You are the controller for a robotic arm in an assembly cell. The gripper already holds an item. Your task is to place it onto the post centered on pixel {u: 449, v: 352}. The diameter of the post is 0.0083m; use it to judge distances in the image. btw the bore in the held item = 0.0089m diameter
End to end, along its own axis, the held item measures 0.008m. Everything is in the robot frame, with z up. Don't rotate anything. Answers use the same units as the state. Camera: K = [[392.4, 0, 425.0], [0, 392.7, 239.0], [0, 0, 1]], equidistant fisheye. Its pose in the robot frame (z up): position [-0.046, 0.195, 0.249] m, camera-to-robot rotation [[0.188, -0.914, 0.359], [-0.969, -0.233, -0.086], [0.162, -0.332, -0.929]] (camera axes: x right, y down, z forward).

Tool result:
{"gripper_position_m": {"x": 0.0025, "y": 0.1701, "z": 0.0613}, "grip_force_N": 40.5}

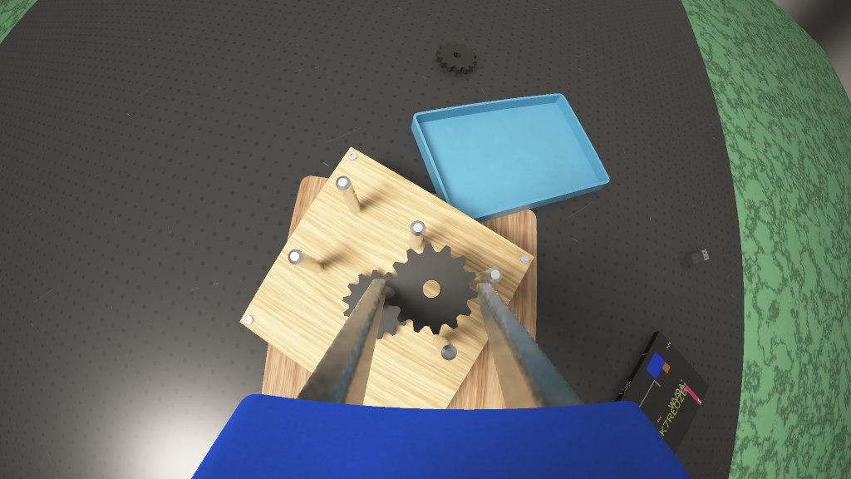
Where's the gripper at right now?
{"x": 0.0025, "y": 0.1701, "z": 0.0613}
